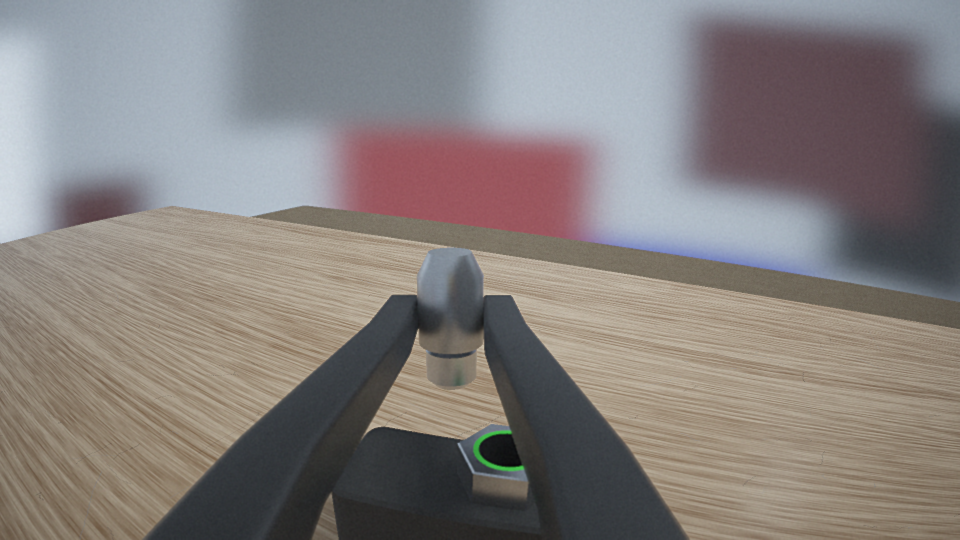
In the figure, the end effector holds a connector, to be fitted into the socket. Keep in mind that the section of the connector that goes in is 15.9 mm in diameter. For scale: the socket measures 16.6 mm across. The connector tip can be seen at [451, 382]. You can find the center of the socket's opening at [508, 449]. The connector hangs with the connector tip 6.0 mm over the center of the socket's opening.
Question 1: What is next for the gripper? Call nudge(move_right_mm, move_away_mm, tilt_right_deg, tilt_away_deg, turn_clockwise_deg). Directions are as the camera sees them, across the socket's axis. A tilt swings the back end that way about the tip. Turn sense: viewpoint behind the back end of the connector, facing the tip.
nudge(17.6, -27.4, 2, -2, 0)
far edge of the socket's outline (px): [507, 433]
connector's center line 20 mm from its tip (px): [450, 323]
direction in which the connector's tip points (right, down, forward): [0.00, 0.97, 0.23]
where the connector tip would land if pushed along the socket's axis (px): [451, 398]
